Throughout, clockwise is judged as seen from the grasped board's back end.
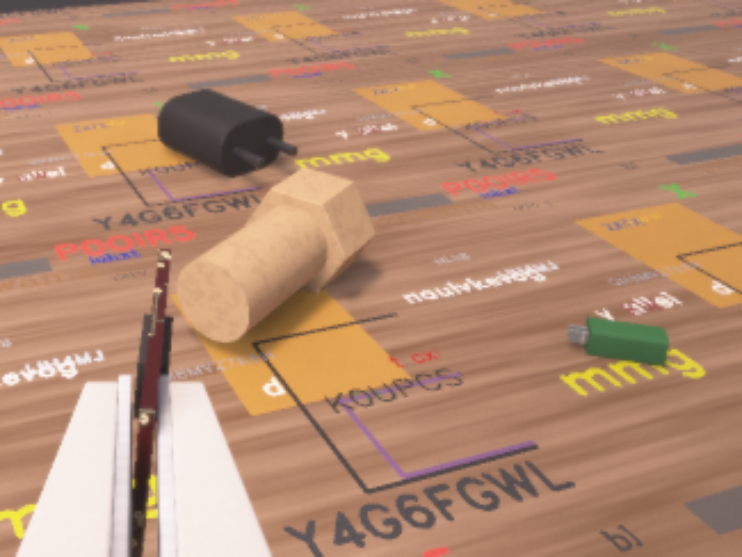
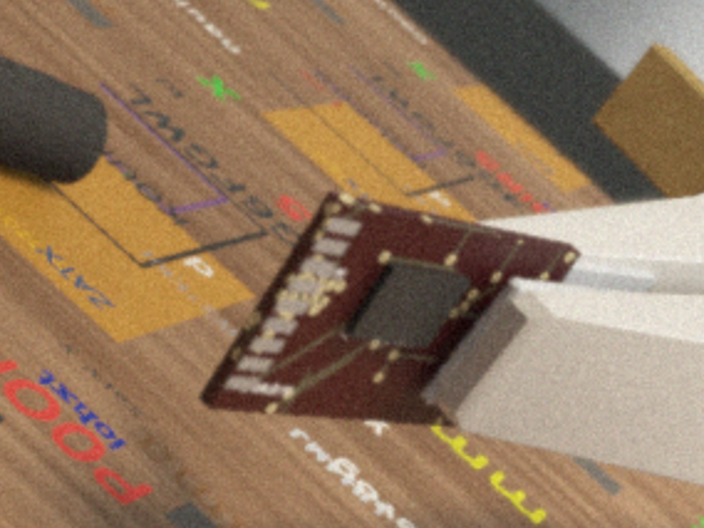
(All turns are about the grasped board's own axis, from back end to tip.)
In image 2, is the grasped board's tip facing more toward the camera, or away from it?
toward

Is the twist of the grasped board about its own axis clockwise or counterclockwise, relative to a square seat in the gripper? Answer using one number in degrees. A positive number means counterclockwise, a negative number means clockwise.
-4

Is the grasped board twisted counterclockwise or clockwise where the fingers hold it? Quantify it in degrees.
clockwise, 4 degrees
